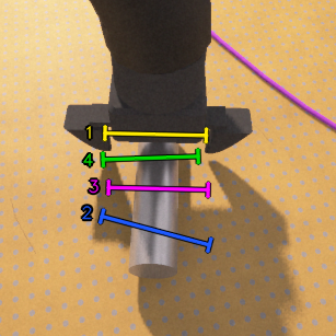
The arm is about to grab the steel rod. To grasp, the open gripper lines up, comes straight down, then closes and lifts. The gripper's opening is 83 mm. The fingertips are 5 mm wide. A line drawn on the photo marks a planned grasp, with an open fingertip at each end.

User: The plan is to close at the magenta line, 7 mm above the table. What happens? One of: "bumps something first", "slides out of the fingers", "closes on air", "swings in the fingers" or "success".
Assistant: success
